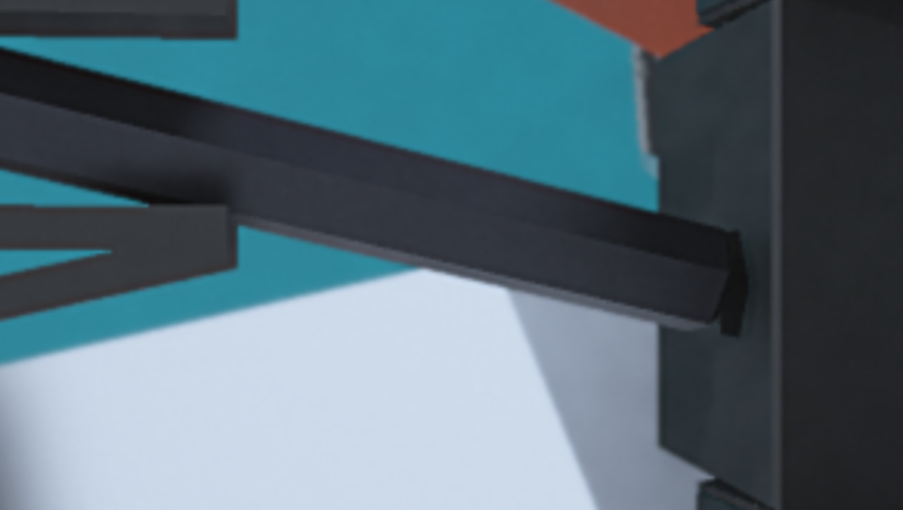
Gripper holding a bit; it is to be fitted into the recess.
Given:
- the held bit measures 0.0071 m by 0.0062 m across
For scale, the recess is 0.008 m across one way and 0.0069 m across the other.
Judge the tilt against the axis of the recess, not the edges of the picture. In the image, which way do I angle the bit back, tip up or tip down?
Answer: Tip up

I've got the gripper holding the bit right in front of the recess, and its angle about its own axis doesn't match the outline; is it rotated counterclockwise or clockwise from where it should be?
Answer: It's rotated 10° counterclockwise from where it should be.

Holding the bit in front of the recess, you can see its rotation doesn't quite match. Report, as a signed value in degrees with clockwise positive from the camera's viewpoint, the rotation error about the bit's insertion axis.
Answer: -10 degrees

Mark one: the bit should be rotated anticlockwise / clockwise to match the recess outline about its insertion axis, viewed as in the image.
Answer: clockwise

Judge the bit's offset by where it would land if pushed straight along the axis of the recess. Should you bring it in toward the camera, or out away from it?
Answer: Out away from it

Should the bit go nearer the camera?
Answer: No

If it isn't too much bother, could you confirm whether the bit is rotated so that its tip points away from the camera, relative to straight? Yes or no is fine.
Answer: Yes
